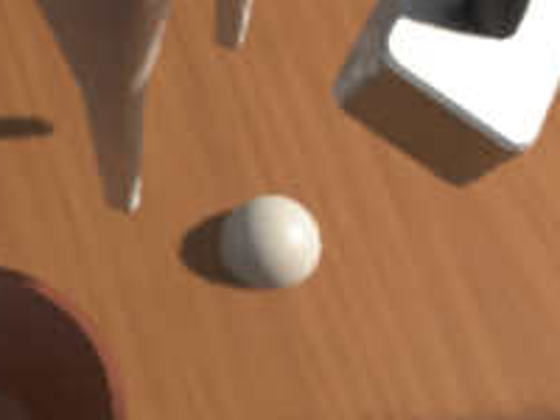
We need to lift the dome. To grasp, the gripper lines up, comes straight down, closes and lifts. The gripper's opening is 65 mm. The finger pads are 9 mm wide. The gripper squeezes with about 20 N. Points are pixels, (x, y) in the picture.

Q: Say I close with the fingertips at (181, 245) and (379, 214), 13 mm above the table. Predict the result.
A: It slips out of the fingers as they lift.
